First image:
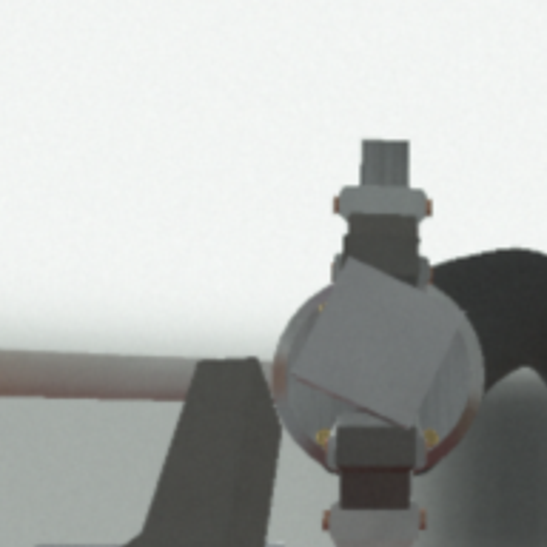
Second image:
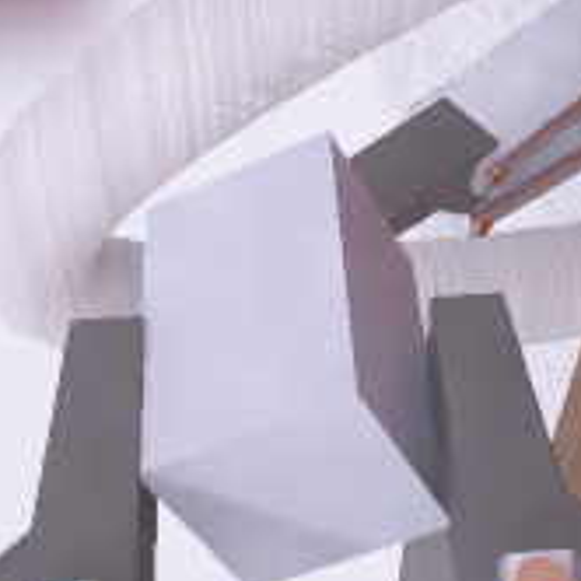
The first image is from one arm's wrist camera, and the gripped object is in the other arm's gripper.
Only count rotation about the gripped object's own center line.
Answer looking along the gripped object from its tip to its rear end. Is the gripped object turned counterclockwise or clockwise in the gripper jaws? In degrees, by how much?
Clockwise, 24°
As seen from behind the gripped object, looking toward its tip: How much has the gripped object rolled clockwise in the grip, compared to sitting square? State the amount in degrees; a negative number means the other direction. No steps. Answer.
-24
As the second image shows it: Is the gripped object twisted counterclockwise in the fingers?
Yes
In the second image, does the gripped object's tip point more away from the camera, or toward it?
Away
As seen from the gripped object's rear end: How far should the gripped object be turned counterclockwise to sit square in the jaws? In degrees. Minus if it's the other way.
-24
